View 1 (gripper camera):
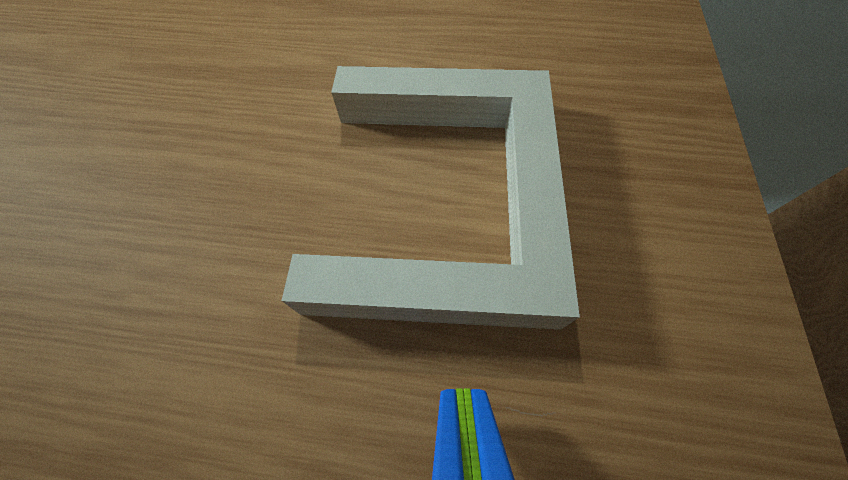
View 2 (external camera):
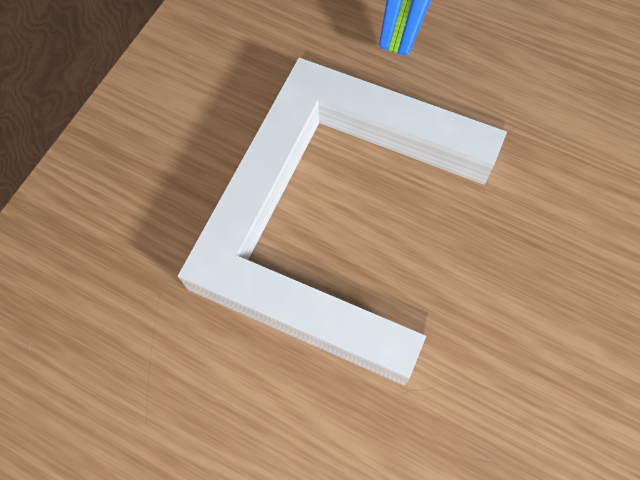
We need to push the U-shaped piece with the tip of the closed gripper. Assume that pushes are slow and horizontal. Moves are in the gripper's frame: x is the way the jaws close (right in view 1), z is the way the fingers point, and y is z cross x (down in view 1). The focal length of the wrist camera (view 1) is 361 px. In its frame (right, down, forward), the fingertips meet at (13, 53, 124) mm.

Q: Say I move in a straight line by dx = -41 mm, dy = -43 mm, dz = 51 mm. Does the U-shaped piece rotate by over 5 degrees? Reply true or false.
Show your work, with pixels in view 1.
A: The push goes from (462, 395) to (358, 224).
In view 1, it goes mostly up.
The center of mass is at (463, 182).
The push's line passes left of the center of mass.
Pushing up, left of the center of mass, turns it clockwise.
Answer: true
